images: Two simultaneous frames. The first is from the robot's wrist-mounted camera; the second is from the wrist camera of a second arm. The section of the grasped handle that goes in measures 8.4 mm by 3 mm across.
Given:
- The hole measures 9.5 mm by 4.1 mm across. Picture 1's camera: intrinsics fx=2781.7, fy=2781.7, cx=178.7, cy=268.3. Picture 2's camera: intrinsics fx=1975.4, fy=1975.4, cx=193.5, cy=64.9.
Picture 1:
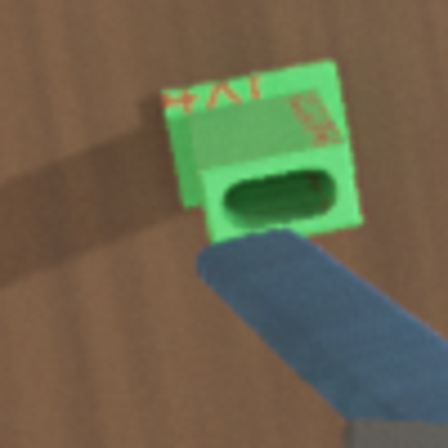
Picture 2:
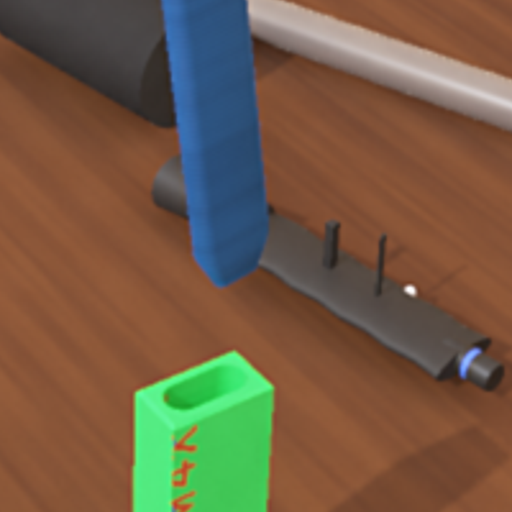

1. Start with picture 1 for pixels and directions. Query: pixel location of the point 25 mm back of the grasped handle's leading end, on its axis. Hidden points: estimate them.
[307, 304]
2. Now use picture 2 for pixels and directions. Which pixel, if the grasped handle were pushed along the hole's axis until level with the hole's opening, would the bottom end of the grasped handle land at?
[231, 368]
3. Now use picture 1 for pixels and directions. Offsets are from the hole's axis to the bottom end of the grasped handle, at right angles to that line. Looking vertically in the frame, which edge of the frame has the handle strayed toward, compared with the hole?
The bottom edge
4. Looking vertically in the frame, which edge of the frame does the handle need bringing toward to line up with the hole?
The top edge
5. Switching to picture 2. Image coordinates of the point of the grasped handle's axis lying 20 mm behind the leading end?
[217, 110]
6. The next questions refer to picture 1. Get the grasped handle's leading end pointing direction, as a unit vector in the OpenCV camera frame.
[-0.16, -0.16, 0.97]
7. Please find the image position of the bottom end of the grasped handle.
[239, 247]
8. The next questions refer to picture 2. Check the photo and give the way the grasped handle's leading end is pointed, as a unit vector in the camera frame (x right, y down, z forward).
[0.09, 0.81, 0.58]
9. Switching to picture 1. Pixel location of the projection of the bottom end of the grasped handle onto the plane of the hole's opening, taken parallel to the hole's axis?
[233, 220]
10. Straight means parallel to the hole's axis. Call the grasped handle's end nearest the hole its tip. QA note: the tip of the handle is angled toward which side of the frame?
Left
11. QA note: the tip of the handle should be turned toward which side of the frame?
Right
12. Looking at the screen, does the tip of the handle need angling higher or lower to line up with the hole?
Higher
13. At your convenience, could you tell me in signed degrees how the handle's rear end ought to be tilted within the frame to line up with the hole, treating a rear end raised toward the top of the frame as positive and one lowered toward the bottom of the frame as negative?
-2°
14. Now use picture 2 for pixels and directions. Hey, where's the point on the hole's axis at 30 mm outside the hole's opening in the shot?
[214, 133]
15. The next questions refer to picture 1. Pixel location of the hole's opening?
[279, 198]
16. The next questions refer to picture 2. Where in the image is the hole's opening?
[205, 387]
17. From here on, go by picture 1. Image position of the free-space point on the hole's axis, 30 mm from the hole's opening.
[302, 270]
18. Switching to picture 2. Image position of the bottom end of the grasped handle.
[235, 273]
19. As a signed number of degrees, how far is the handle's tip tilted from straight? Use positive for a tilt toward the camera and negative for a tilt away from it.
-5°
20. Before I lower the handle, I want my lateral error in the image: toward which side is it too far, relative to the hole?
The right.
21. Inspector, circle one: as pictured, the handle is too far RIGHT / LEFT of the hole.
Right
